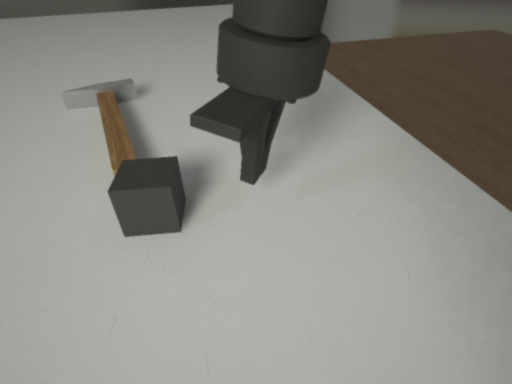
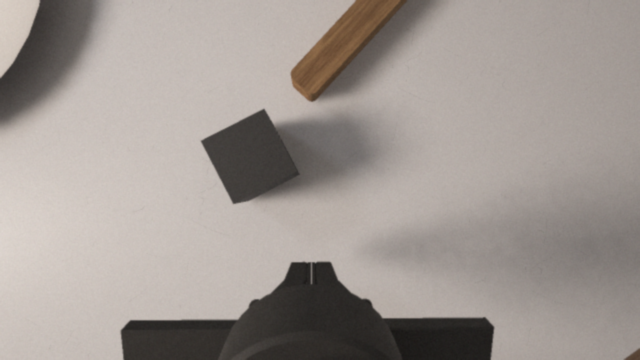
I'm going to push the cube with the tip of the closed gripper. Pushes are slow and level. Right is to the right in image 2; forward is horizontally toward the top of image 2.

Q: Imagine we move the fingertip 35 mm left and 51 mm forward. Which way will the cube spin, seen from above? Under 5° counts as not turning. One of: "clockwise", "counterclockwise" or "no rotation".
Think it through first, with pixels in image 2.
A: The push goes from (311, 270) to (247, 176).
In image 2, it goes mostly up.
The center of mass is at (255, 159). Projected to the push's height, it's at (251, 157).
The push's line passes left of the center of mass.
Pushing up, left of the center of mass, turns it clockwise.
Answer: clockwise

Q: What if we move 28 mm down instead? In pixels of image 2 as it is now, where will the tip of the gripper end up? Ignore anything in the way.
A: (311, 258)

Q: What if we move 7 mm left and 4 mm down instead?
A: (299, 268)
